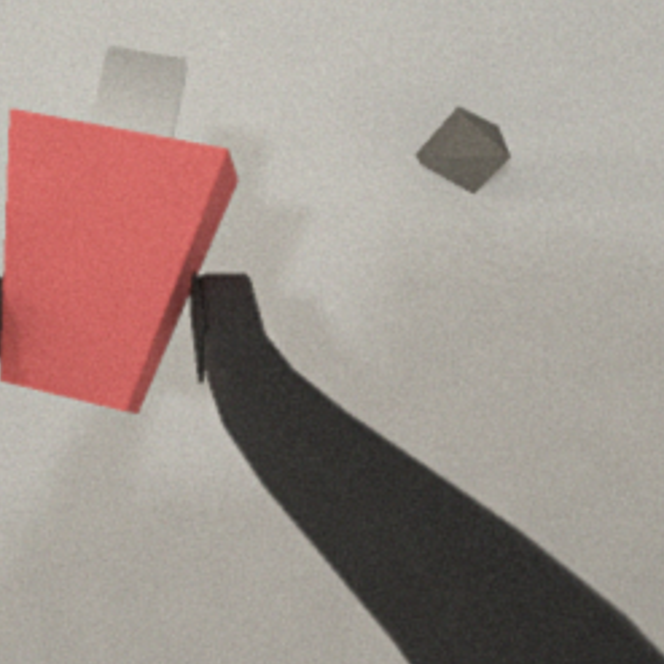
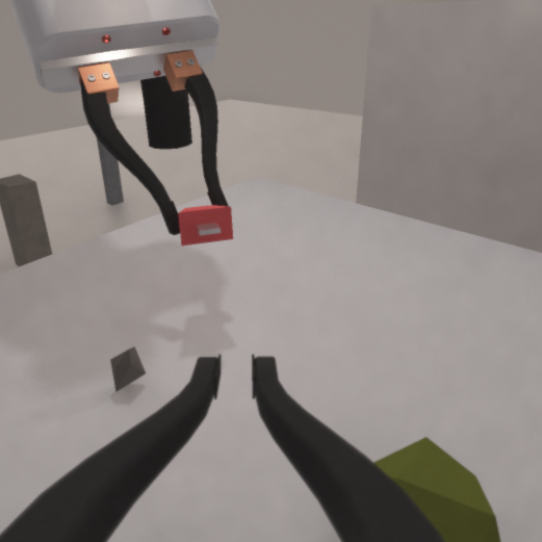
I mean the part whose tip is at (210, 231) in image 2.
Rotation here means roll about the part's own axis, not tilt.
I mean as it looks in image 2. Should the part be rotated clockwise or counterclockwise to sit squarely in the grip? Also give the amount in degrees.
Counterclockwise, 9°

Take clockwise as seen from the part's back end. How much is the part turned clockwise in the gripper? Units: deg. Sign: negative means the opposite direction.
-9

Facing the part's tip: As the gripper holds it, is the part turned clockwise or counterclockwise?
Clockwise
